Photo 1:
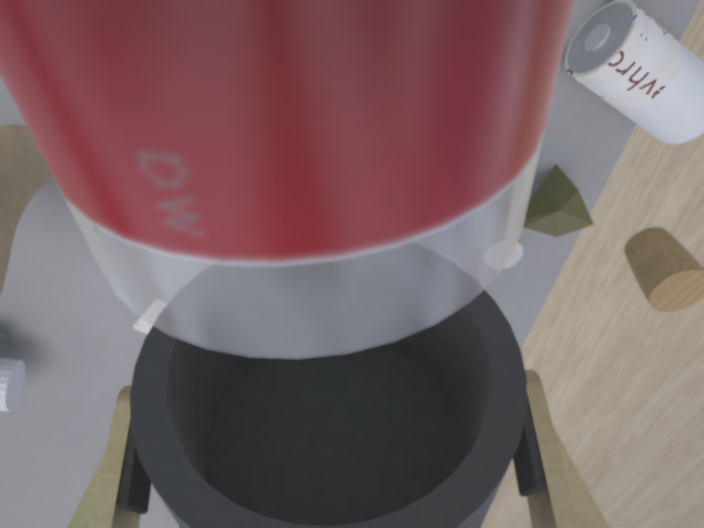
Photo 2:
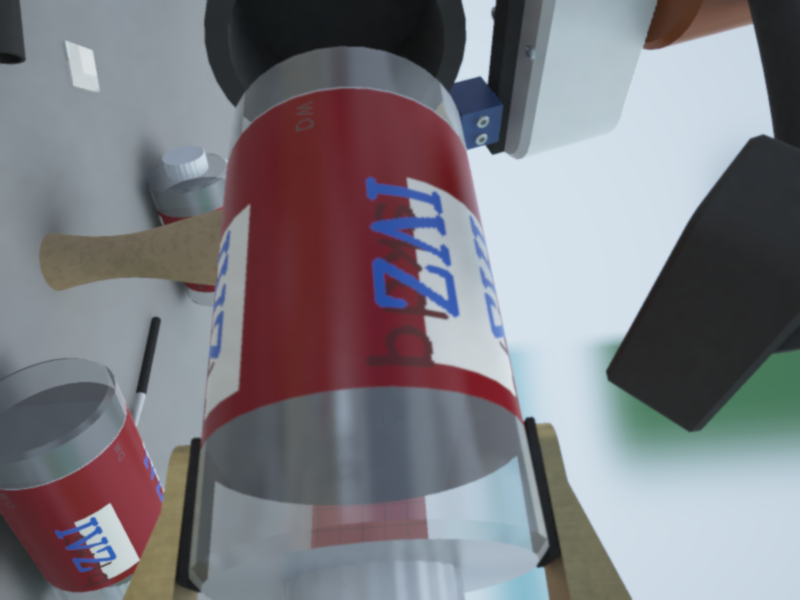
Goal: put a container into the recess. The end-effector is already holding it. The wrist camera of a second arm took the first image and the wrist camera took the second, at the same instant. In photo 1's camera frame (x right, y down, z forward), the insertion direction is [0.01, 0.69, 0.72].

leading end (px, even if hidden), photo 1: x=312, y=199
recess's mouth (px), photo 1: x=329, y=358
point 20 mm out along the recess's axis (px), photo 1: x=325, y=291
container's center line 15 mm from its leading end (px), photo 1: x=300, y=104
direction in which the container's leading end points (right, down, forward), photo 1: [0.05, 0.71, 0.70]
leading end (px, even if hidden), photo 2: x=347, y=143
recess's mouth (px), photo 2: x=338, y=50
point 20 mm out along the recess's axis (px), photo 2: x=343, y=92
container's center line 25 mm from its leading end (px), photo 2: x=352, y=216
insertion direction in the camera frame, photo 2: [-0.11, -0.80, 0.58]
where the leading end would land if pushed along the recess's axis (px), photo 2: x=338, y=53
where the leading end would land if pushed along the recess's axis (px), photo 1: x=324, y=358
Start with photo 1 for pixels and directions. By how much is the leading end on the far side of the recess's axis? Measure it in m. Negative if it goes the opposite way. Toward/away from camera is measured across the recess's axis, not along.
0.000
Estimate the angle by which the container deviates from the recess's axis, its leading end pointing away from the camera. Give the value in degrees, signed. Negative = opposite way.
-2
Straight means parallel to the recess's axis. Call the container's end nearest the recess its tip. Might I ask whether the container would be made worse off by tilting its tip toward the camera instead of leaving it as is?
Yes
